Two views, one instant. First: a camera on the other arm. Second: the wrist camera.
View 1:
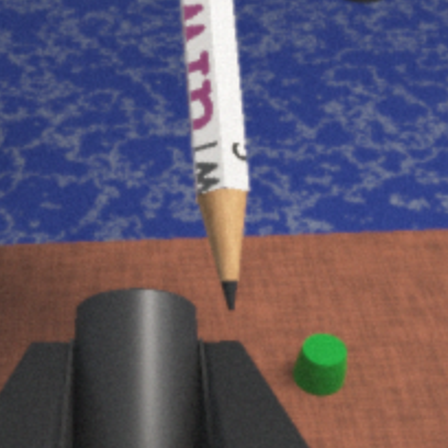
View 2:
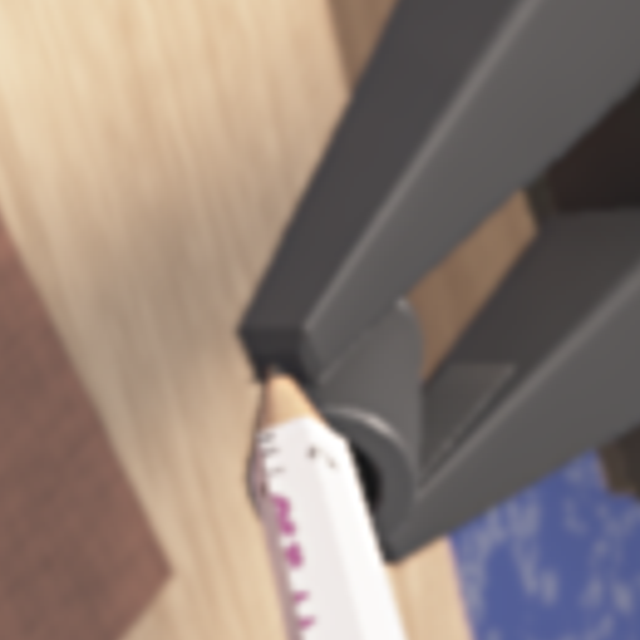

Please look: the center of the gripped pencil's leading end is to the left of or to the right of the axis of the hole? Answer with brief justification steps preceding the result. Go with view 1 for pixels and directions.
Leading end at (231, 310), hole at (136, 310)
Gap along the axis ≈ 0.2 mm
Pushed straight in, it lands at (231, 312)
Its miss has a component of 95.3 px to the right
Scale that way ≈ 6.37 px/mm
Offset = 95.3 / 6.37 = 15.0 mm
=> Right
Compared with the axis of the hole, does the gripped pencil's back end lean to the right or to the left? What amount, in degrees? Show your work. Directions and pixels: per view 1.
Leading end at (231, 310)
30 mm back along its center line: (216, 130)
If it were straight, that would be at (223, 147)
The difference has a component of 8.3 px to the left
At about 6.0 px/mm, that's 8.3 / 6.0 = 1.4 mm
Its back end leans asin(1.4 / 30) = 3° that way, so its leading end points to the right
=> Left, 3 degrees
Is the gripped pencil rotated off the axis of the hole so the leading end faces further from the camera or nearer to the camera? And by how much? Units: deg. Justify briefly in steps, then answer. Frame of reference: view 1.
Leading end at (231, 310)
30 mm back along its center line: (216, 130)
If it were straight, that would be at (223, 147)
The difference has a component of 20.3 px nearer to the camera
At about 3.48 px/mm, that's 20.3 / 3.48 = 5.8 mm
Its back end leans asin(5.8 / 30) = 11° that way, so its leading end points further from the camera
=> Further, 11 degrees
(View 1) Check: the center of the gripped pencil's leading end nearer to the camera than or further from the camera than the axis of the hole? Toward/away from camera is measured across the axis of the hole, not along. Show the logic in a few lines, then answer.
View 1: leading end at (231, 310), hole at (136, 310)
View 2: leading end at (274, 369), hole at (331, 486)
Let g be the gap along the axis, d the offset away from view 1's camera, and s the offset to the right in view 1
s ≈ 15.0 mm
In view 1 it looks -0.1 mm out along the axis: 0.93 g - 0.36 d + 0.03 s = -0.1
In view 2 it looks -7.1 mm across the axis (right is positive): -0.93 d - 0.36 s = -7.1
Solving: g = 0.1 mm, d = 1.8 mm
=> Further
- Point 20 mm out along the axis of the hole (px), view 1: (135, 197)
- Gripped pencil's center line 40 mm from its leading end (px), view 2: (329, 586)
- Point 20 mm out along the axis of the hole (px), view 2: (319, 591)
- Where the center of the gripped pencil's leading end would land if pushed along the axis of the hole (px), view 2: (274, 368)
